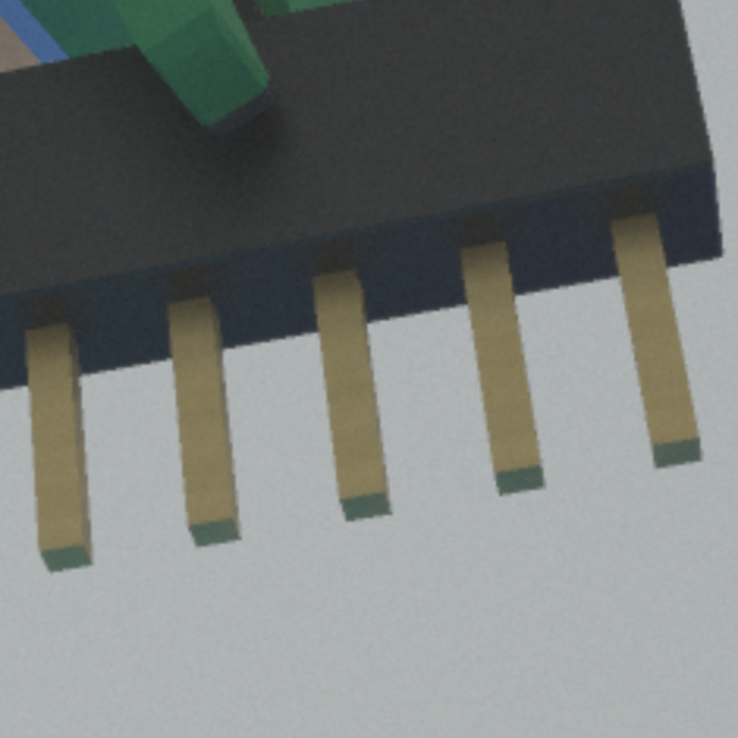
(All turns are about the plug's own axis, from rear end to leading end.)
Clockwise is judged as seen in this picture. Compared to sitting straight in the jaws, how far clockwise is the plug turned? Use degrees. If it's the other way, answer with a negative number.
14
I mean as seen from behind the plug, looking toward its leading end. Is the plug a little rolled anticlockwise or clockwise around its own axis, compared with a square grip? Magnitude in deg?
anticlockwise, 14°
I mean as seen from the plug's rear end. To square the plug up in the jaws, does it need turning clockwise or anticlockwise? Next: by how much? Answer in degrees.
clockwise, 14°
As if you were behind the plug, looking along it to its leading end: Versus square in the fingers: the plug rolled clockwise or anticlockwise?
anticlockwise
